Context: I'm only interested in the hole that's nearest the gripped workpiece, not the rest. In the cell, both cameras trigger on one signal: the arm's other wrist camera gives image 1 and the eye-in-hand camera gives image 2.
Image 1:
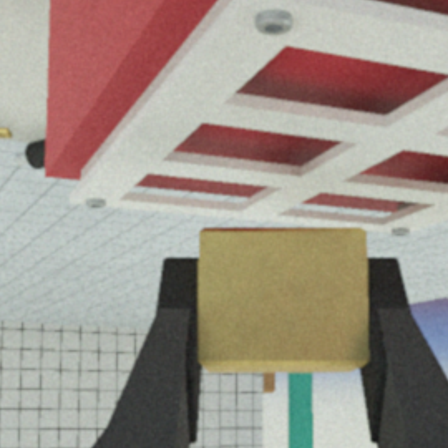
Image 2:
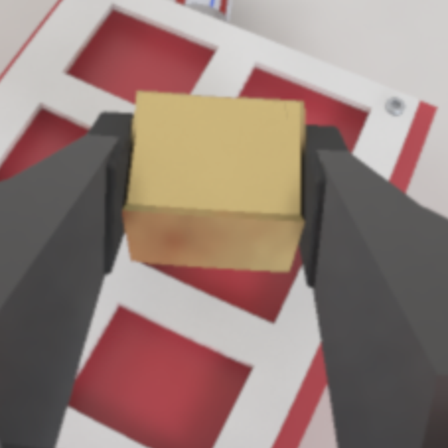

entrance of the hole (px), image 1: (257, 152)
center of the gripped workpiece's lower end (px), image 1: (280, 239)
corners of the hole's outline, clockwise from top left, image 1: (161, 160), (202, 122), (358, 143), (301, 176)
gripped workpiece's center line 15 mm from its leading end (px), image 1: (280, 311)
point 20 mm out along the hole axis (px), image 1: (257, 246)
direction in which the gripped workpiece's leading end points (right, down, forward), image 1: [0.00, -0.99, 0.12]
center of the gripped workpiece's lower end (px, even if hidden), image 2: (213, 213)
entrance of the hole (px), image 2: (231, 245)
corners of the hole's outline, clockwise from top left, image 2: (192, 172), (319, 227), (274, 324), (140, 263)
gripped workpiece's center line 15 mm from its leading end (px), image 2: (215, 181)
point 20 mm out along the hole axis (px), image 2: (236, 209)
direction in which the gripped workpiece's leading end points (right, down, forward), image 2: [-0.03, 0.62, 0.78]
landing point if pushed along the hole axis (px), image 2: (210, 247)
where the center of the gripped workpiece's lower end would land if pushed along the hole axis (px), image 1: (280, 151)
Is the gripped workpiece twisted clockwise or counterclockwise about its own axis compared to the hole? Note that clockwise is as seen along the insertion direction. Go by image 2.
counterclockwise
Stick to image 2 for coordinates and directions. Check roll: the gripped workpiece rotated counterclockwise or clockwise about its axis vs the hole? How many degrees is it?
counterclockwise, 22.5°
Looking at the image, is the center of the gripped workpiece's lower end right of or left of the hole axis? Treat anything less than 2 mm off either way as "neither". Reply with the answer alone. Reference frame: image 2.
left
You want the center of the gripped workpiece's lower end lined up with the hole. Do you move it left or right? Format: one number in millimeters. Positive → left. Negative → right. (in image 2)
-4.8
